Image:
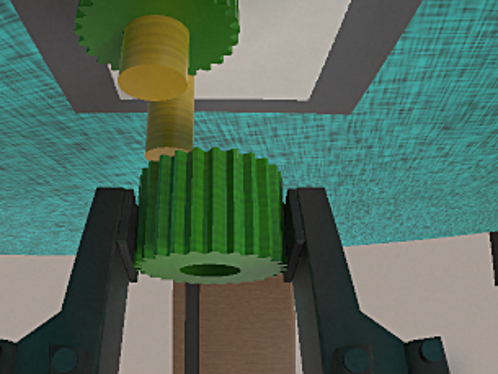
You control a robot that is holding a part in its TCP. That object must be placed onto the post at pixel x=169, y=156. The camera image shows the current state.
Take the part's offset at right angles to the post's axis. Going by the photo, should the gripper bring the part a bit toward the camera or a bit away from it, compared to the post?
A bit away from the camera, 12.0 mm.

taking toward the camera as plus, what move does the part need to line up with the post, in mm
-12.0 mm

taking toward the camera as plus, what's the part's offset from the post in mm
+12.0 mm

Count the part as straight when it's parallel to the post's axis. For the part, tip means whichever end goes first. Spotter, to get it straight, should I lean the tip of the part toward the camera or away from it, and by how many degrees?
Toward the camera, 6°

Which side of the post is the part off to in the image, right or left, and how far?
Right, 11.3 mm
